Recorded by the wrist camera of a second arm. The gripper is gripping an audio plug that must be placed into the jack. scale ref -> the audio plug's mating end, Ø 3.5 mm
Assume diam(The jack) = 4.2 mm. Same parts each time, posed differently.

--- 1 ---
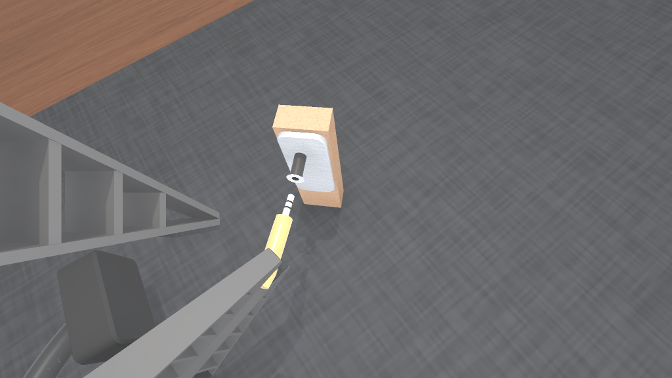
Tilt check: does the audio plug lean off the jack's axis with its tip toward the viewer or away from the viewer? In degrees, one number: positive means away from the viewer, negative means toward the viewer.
4

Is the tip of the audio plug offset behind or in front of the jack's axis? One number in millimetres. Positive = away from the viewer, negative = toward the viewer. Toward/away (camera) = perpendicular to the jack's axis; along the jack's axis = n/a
-0.3

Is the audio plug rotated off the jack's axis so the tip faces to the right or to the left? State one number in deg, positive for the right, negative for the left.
4

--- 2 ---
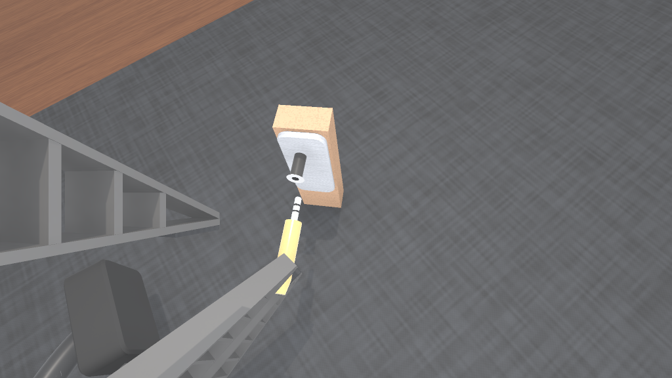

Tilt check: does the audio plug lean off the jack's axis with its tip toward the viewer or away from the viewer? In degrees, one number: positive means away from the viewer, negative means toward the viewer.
-3

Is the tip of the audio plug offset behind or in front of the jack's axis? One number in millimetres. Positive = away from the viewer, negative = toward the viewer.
-1.2

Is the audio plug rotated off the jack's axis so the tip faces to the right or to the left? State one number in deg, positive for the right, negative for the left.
-1

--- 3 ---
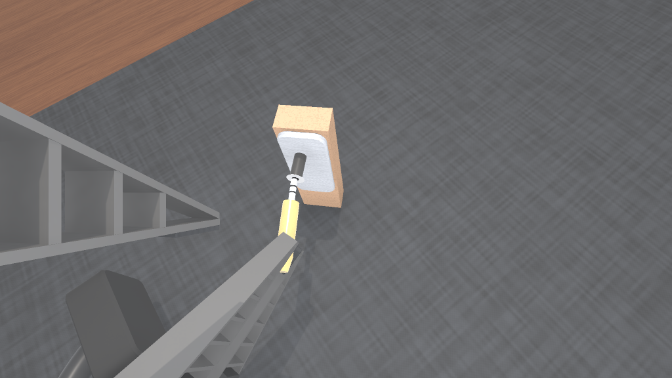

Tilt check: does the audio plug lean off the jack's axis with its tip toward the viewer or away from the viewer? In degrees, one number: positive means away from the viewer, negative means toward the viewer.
-1

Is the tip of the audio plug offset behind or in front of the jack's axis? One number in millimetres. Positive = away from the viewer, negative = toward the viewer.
-1.4

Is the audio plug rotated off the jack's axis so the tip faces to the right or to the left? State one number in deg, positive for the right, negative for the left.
-5

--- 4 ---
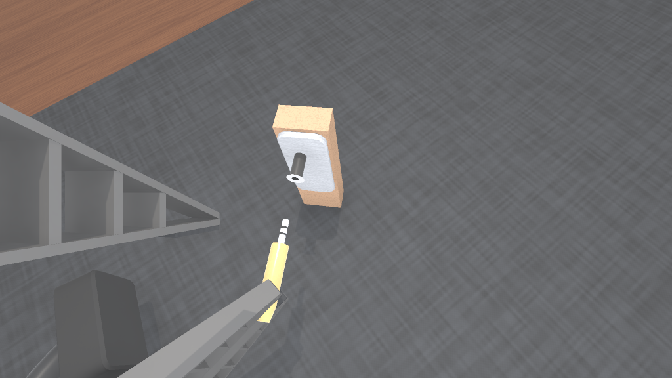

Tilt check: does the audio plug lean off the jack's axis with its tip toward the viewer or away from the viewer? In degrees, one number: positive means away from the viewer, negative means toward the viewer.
0

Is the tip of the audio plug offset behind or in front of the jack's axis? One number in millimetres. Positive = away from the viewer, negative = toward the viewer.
0.0

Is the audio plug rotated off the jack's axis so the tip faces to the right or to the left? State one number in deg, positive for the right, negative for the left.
0

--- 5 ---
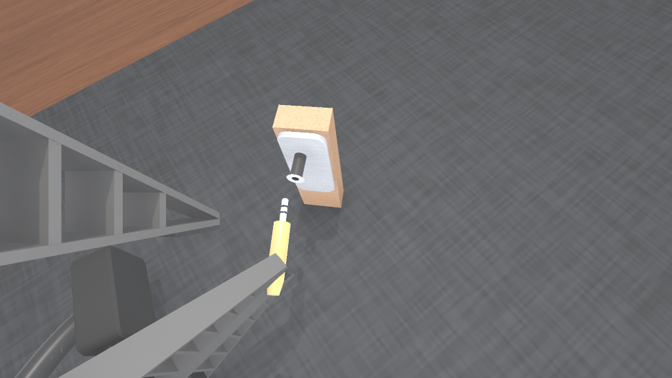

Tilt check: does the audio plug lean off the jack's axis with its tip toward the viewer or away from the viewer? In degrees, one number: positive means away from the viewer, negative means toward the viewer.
-1

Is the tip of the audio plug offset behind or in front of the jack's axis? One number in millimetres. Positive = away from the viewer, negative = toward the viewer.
2.4

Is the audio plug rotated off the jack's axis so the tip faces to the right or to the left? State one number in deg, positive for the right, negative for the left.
-5

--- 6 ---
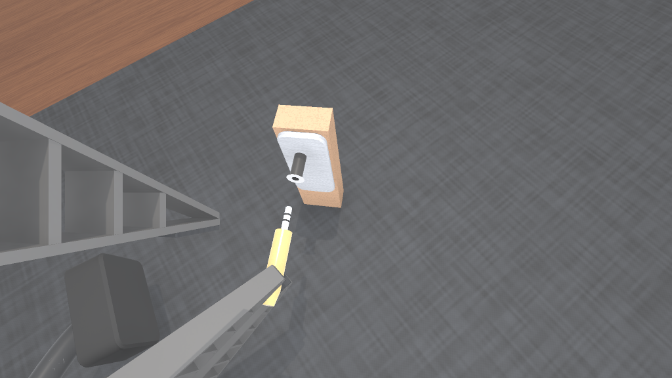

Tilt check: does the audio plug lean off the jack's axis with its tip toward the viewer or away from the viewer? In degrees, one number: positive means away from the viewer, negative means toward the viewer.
1

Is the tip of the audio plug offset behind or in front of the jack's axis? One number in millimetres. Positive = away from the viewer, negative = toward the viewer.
0.0

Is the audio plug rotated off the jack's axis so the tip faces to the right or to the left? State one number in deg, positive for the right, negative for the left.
-1

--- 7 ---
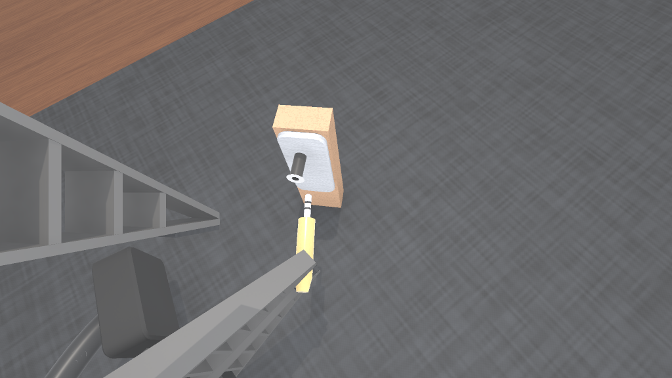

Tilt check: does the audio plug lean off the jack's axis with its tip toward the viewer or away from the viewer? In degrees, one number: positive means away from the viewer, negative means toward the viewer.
-2

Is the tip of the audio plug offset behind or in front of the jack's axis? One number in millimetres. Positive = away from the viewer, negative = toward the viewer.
-2.5

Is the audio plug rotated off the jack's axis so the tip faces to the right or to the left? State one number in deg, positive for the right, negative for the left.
-7

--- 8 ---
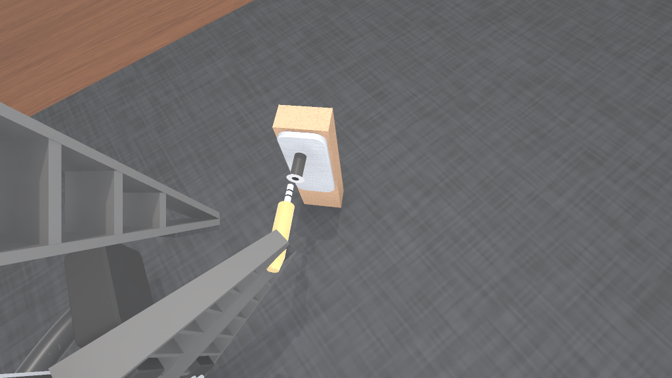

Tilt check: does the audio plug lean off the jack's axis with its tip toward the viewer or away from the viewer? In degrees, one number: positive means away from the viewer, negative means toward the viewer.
11

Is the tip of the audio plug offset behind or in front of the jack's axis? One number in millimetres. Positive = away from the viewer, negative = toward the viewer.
2.9

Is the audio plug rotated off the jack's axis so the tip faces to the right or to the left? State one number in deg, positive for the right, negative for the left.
-1
